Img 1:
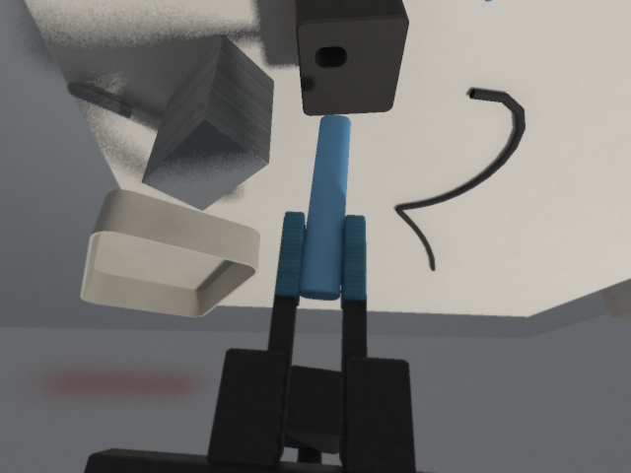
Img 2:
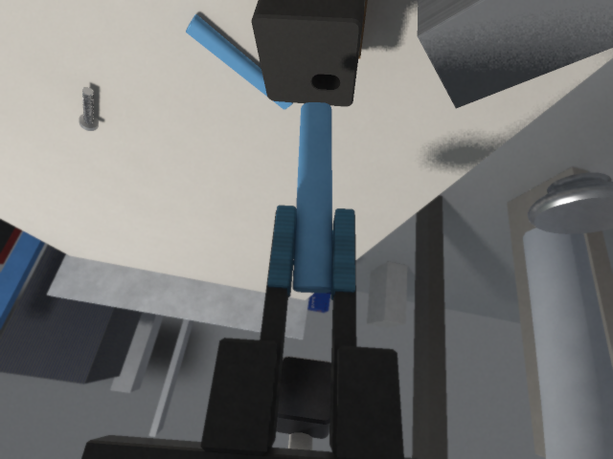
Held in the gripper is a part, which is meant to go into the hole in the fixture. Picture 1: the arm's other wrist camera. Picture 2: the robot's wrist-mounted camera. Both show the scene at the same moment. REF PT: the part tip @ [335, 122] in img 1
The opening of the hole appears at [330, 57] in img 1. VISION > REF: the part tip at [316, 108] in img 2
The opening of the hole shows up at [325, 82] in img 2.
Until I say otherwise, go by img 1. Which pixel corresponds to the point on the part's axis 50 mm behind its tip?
[326, 215]

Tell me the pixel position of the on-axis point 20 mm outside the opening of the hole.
[333, 84]

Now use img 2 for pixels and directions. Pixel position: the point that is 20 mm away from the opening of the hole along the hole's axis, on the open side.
[320, 112]

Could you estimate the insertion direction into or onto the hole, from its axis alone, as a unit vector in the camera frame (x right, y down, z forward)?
[0.15, -0.91, 0.38]

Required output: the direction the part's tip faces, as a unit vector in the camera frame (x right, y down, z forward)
[0.03, -0.92, 0.40]

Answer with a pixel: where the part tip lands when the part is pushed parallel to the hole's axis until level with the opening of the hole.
[324, 62]

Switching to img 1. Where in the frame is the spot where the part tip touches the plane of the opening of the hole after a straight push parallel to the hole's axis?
[332, 81]

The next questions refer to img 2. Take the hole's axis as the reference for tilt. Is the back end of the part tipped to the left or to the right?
right

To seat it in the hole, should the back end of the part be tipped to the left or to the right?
left

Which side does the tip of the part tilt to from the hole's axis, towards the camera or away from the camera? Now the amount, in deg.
away, 1.3°

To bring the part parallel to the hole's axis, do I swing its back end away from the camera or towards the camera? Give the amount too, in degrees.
away, 1.3°

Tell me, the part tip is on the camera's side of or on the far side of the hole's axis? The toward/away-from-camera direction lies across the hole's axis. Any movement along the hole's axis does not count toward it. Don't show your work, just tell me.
camera's side

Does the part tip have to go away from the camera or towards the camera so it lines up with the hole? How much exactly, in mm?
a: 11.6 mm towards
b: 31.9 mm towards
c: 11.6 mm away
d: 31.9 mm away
c

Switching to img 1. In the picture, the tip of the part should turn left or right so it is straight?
left

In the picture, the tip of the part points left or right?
right
